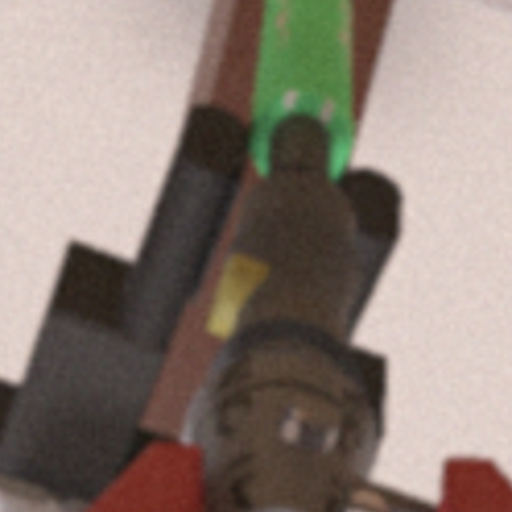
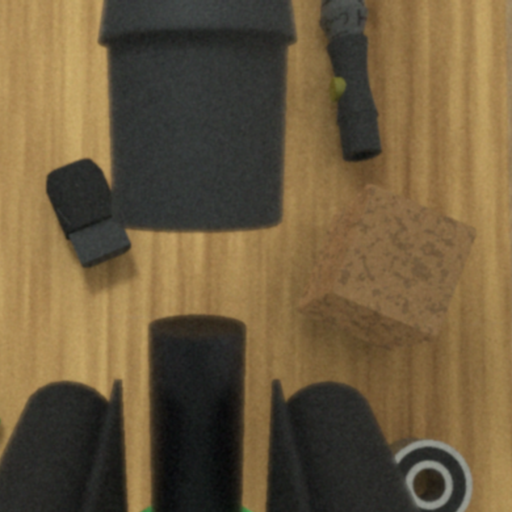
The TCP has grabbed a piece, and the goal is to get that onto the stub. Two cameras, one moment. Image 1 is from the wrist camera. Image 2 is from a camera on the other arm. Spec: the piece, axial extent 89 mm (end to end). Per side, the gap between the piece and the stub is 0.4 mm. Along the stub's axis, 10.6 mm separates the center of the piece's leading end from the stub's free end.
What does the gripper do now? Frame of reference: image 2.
It's lined up and straight, so guide it straight on.
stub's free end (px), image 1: (297, 198)
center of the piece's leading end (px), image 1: (296, 225)
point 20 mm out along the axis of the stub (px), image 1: (294, 251)
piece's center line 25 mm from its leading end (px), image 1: (291, 298)
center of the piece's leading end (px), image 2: (197, 223)
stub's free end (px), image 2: (197, 325)
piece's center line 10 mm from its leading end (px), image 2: (197, 118)
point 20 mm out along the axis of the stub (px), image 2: (197, 124)
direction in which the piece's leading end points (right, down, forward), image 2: [0.01, 0.96, 0.28]
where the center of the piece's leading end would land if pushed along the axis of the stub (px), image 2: (197, 325)
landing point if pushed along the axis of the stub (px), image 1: (297, 198)
